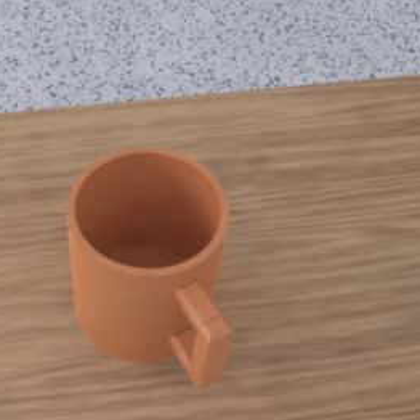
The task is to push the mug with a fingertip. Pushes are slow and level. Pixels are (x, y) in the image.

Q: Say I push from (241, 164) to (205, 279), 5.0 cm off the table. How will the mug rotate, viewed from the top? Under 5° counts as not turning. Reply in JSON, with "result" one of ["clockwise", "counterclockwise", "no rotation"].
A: {"result": "clockwise"}

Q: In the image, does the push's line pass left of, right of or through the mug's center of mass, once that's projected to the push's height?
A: Right of it

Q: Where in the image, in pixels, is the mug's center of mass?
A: (150, 274)
